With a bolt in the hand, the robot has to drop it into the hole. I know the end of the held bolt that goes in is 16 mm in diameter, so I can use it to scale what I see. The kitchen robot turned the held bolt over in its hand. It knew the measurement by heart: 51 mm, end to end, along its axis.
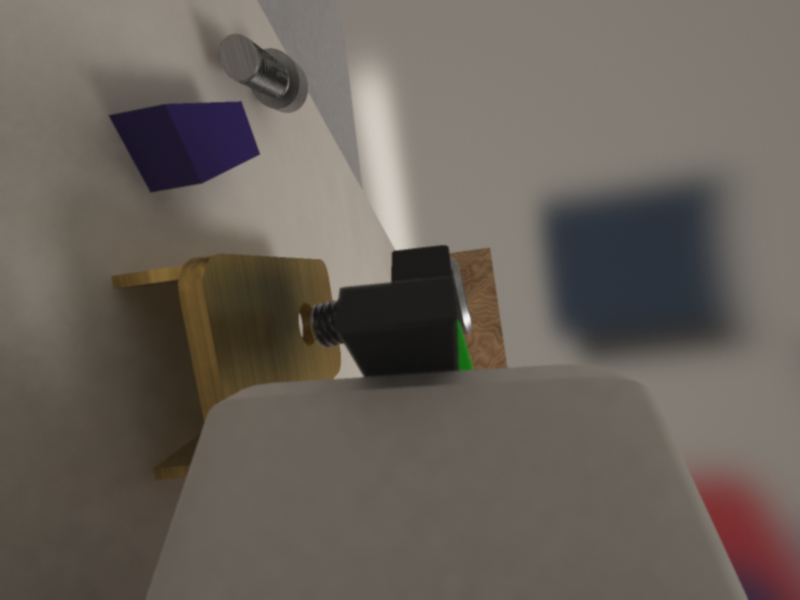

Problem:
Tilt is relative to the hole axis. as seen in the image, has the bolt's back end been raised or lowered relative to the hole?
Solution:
it's been raised.

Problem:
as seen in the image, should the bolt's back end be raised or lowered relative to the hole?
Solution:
it should be lowered.

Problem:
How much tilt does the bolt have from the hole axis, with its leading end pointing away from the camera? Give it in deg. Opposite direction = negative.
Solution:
7.1

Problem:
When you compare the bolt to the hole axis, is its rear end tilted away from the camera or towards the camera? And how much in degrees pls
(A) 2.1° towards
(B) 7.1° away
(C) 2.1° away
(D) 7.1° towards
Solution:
D

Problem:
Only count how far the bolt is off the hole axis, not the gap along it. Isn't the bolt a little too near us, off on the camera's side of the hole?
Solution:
Yes

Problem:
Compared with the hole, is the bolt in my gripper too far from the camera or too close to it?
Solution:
It's too close to the camera.
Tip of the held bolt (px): [320, 325]
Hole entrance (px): [308, 324]
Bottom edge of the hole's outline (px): [310, 346]
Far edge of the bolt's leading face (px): [329, 324]
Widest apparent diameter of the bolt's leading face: 41 px
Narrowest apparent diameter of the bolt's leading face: 19 px
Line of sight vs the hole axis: 68.9°
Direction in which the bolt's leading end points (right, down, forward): [-0.95, 0.21, 0.21]
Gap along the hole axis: 9.5 mm
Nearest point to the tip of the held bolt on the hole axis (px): [331, 321]
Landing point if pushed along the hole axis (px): [294, 329]
